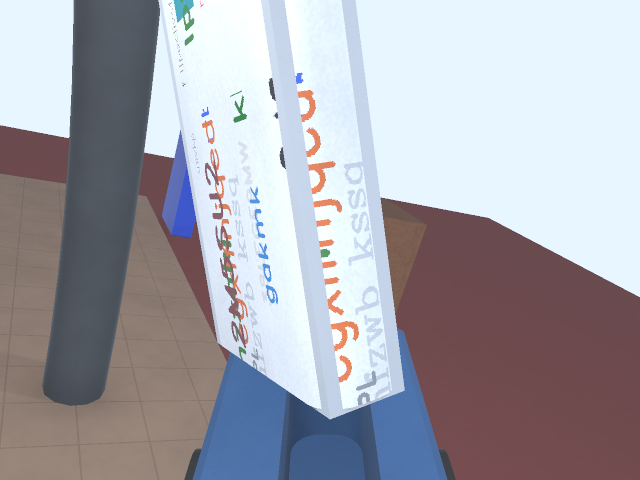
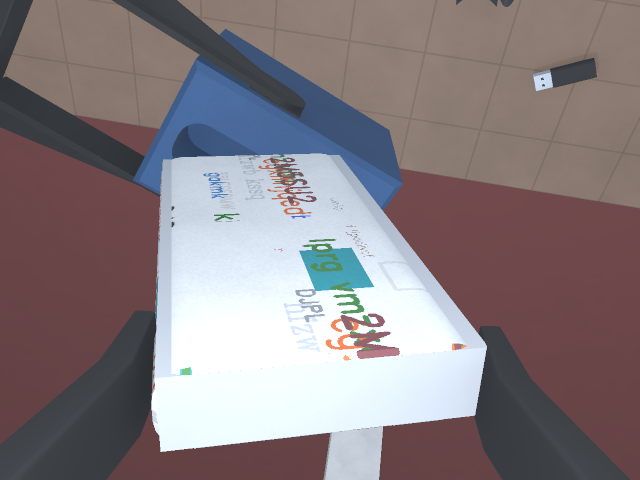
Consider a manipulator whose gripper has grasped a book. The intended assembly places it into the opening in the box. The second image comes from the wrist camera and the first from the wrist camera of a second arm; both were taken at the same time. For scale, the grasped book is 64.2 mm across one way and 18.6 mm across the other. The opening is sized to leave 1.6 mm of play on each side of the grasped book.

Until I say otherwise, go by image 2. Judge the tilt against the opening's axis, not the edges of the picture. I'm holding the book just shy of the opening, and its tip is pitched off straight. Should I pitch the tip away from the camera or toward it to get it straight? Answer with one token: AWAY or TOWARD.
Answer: TOWARD

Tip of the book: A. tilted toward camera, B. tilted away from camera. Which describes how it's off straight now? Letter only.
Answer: B

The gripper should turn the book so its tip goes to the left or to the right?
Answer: So the tip goes to the right.

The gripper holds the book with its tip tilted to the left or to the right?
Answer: The tip is tilted to the left.

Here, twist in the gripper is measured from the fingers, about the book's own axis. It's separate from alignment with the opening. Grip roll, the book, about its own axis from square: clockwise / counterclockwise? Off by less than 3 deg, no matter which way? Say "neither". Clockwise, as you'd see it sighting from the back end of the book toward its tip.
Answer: neither

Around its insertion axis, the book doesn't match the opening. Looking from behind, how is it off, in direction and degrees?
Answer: Counter-clockwise by 29.3°

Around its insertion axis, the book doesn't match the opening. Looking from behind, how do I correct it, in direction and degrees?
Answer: Clockwise by 29.3°

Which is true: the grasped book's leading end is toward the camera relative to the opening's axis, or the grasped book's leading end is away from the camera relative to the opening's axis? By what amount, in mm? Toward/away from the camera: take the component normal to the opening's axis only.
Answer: 8.1 mm toward
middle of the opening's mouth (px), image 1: (328, 419)
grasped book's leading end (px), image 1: (295, 362)
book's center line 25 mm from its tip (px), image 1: (279, 258)
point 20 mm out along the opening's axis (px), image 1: (328, 347)
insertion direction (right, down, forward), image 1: [0.00, 0.95, 0.32]
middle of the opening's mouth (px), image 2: (253, 182)
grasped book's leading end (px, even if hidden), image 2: (252, 179)
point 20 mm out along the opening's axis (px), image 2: (247, 201)
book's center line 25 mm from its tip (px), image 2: (260, 204)
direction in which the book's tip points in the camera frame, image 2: [-0.21, -0.41, 0.89]
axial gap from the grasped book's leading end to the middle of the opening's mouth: 17.5 mm
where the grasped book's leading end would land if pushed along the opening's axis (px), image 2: (257, 162)
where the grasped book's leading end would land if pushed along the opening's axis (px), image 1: (296, 426)
